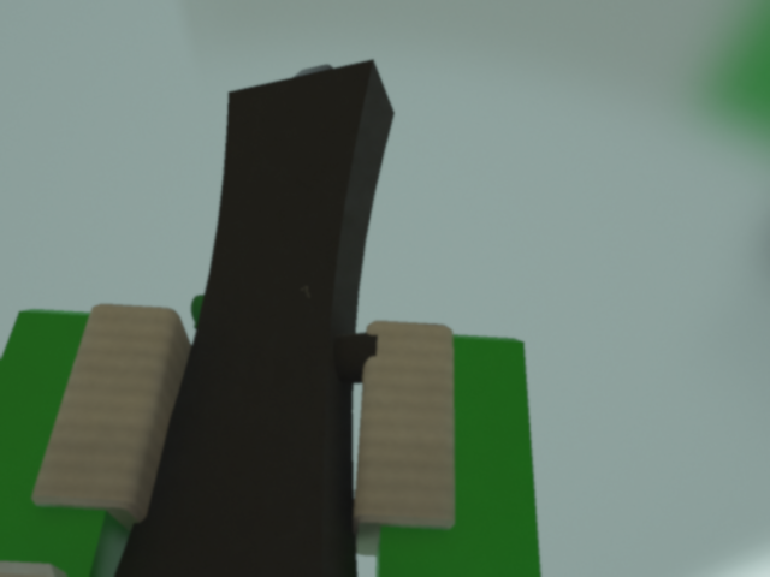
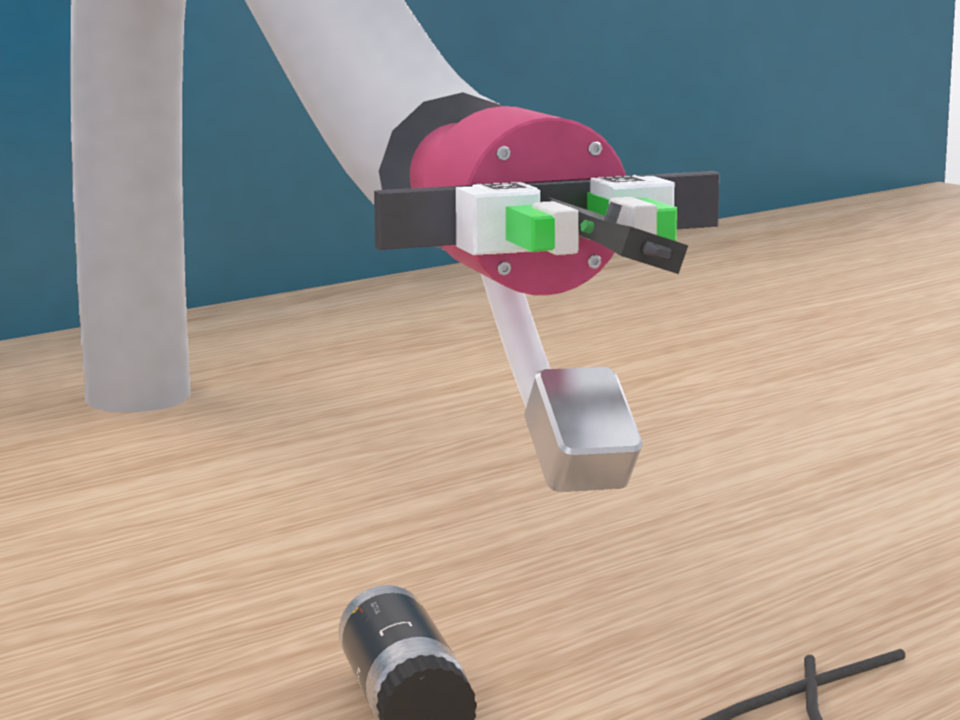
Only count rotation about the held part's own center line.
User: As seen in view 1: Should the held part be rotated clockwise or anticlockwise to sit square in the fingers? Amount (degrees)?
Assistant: clockwise, 20°
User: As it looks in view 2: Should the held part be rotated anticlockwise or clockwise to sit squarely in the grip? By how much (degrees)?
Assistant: anticlockwise, 20°
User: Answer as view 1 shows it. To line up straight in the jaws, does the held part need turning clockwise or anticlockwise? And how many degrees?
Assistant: clockwise, 20°
